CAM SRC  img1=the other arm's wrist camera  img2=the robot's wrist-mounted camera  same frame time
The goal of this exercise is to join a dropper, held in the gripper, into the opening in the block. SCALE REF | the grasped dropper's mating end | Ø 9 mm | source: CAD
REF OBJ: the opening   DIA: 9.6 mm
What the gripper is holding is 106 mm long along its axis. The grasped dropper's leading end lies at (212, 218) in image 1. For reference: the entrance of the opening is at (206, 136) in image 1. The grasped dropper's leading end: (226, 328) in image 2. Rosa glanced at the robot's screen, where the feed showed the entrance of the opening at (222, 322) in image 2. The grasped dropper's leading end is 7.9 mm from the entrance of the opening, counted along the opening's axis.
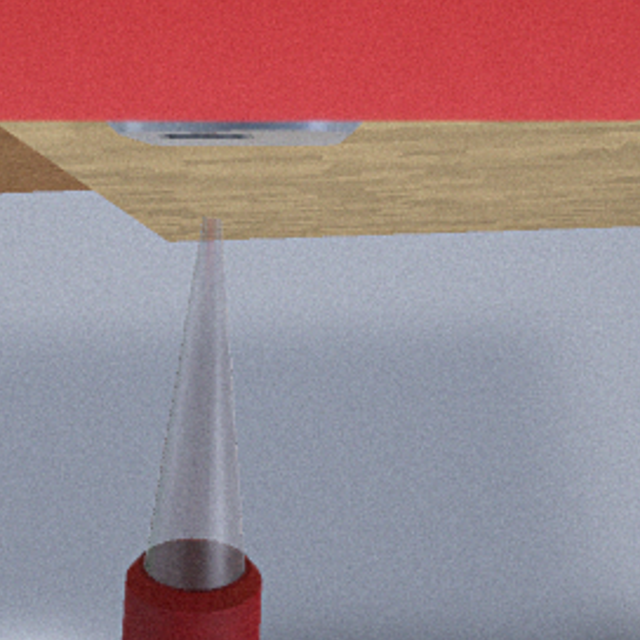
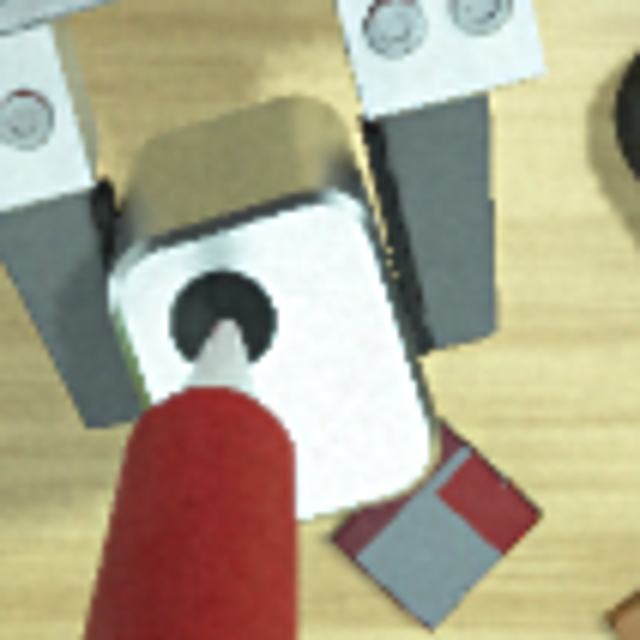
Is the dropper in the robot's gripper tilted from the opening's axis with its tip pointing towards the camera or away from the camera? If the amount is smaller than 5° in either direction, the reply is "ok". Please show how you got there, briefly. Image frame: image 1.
If it were straight, the dropper would be seen about 93° from end-on
It's seen about 92° from end-on
Its rear end leans 93 - 92 = 1° towards the camera, so its tip points away from the camera
=> ok
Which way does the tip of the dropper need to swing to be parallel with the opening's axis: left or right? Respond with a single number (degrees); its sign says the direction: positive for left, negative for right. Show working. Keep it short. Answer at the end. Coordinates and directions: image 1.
Tip at (212, 218)
30 mm back along its center line: (194, 563)
If it were straight, that would be at (209, 561)
The difference has a component of 15.1 px left
At about 11.27 px/mm, that's 15.1 / 11.27 = 1.3 mm
Its rear end leans asin(1.3 / 30) = 2° that way, so its tip points right
=> 2
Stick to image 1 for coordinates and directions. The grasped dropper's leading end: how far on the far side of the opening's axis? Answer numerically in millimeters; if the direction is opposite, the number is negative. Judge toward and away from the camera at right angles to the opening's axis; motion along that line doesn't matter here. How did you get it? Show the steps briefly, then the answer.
Image 1: tip at (212, 218), opening at (206, 136)
Image 2: tip at (226, 328), opening at (222, 322)
Let g be the gap along the axis, d the offset away from image 1's camera, and s the offset to the right in image 1
s ≈ 0.6 mm
In image 1 it looks 7.7 mm out along the axis: 1.0 g + 0.06 d = 7.7
In image 2 it looks 0.5 mm out along the axis: 0.31 g + 0.94 d - 0.17 s = 0.5
Solving: g = 7.8 mm, d = -1.9 mm
=> -1.9
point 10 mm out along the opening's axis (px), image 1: (205, 239)
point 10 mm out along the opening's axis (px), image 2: (224, 359)
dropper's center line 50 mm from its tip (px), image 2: (197, 588)
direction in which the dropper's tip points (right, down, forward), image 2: [0.10, -0.25, 0.96]
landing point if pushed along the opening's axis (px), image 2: (225, 300)
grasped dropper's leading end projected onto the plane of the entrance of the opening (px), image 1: (212, 135)
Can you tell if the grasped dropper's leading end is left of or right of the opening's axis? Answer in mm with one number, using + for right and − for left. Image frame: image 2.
0.3
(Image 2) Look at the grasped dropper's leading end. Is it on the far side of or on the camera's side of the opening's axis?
camera's side
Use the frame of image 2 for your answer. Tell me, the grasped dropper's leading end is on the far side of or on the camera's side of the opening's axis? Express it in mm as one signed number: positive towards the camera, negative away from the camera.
1.9
